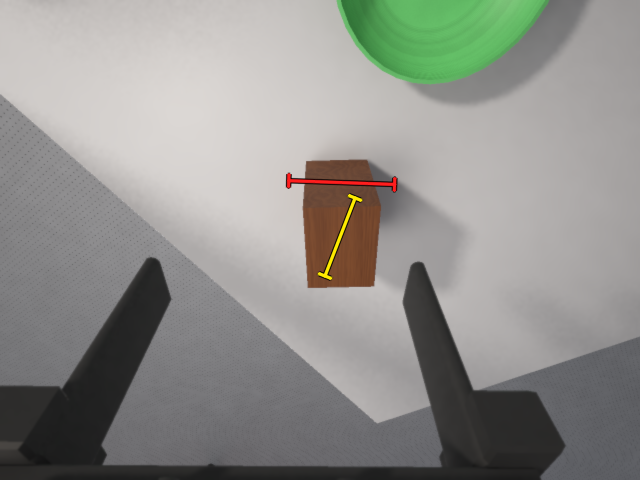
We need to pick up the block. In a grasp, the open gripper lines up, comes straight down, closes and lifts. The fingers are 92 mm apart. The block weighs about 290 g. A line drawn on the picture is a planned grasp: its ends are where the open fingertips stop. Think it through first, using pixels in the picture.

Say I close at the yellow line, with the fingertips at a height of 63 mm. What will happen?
Open fingertips: (324, 276) and (355, 198)
Way in: a finger hits the block at (371, 217).
Answer: A finger hits the block on the way in.
